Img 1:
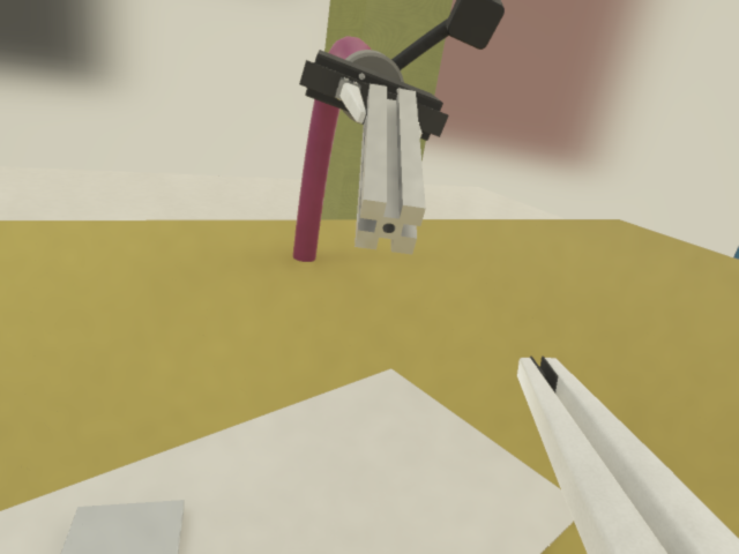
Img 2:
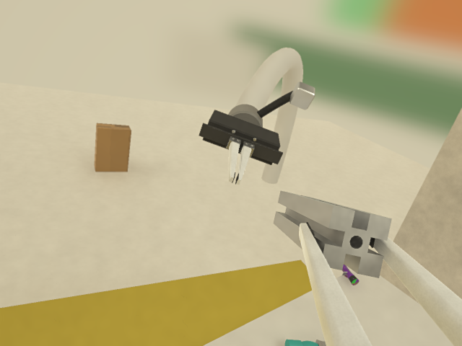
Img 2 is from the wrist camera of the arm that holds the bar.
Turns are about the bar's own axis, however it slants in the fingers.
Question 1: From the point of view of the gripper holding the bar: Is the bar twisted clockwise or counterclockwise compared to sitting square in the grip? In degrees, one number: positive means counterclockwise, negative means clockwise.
-11

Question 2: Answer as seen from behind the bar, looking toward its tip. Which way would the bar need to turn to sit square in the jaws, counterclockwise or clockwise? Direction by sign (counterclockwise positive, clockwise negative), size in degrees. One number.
+11

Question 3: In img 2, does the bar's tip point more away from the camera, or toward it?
away

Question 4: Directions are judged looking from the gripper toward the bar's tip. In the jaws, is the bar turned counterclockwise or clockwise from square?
clockwise
